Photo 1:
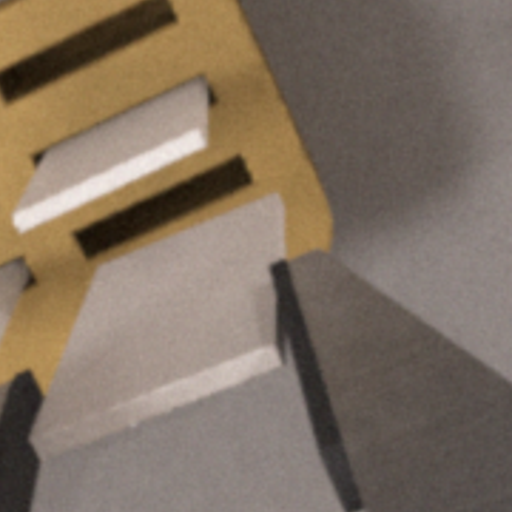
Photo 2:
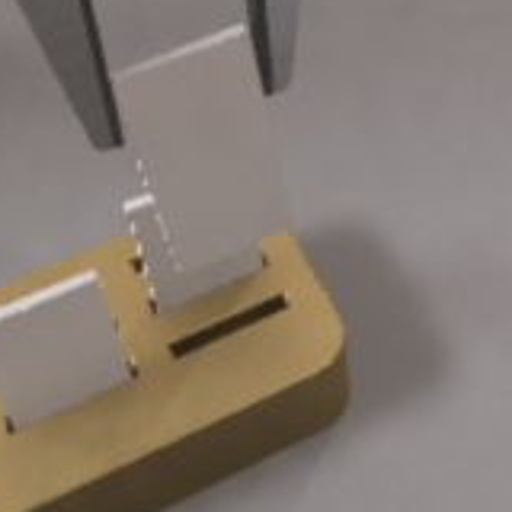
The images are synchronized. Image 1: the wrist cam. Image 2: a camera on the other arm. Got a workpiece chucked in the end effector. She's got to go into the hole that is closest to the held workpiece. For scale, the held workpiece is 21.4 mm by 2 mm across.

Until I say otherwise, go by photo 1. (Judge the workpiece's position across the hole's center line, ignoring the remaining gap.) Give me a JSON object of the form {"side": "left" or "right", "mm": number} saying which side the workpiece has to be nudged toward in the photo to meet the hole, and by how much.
{"side": "left", "mm": 3.7}
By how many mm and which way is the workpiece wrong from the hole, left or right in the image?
3.7 mm right
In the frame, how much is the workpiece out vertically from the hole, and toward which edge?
1.8 mm, toward the top edge
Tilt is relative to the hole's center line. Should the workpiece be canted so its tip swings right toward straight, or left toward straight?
Left
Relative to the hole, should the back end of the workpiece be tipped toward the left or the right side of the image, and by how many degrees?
Toward the right side, 3 degrees
